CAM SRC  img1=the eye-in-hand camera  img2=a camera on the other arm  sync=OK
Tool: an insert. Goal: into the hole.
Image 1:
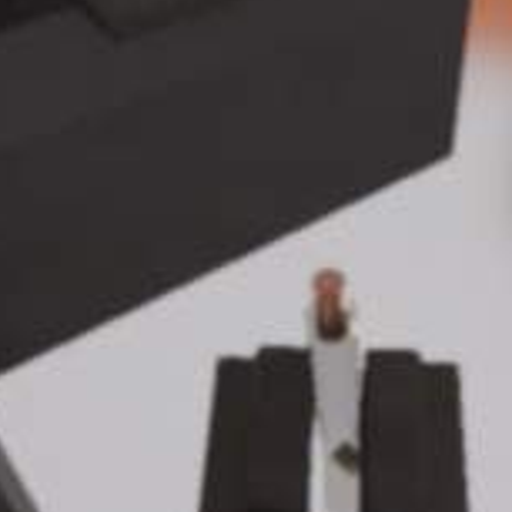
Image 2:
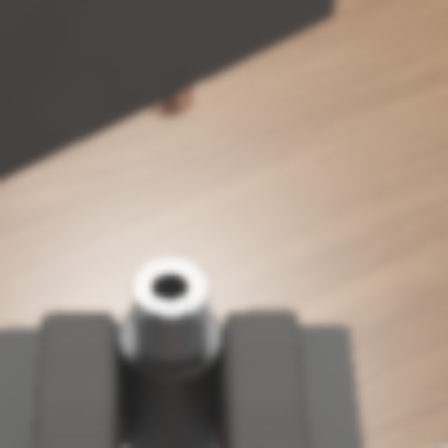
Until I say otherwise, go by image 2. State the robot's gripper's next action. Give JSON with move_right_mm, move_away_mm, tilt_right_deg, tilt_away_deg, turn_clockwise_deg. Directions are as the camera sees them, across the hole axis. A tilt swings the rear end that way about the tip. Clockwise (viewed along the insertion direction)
{"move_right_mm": 0.0, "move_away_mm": 0.0, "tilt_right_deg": 0, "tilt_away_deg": 0, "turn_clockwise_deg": 0}
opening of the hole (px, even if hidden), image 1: [316, 123]
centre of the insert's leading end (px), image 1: [328, 280]
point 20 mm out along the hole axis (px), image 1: [328, 281]
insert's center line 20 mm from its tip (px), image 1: [336, 391]
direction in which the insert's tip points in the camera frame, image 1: [-0.03, -0.56, -0.82]
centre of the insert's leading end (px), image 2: [167, 102]
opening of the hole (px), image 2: [170, 286]
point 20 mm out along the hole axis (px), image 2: [168, 99]
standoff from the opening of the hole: 19.8 mm
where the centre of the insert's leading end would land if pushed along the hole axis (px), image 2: [169, 286]
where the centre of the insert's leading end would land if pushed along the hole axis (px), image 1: [317, 123]
